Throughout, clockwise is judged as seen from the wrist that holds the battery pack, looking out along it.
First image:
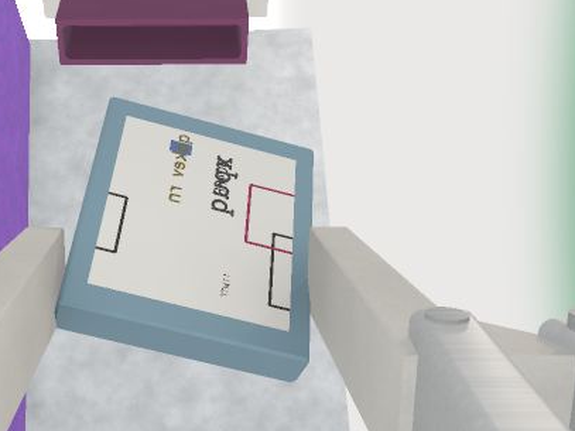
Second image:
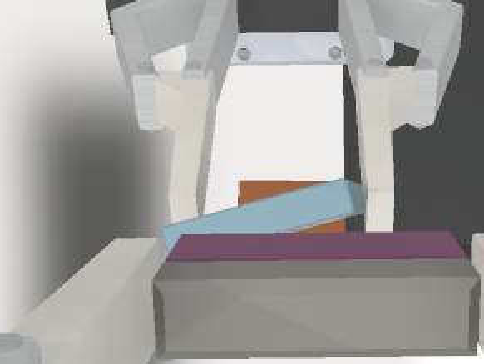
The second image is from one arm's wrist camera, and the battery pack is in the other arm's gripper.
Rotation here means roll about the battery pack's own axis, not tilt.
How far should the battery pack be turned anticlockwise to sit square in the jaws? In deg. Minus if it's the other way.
14
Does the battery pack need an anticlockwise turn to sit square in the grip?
Yes
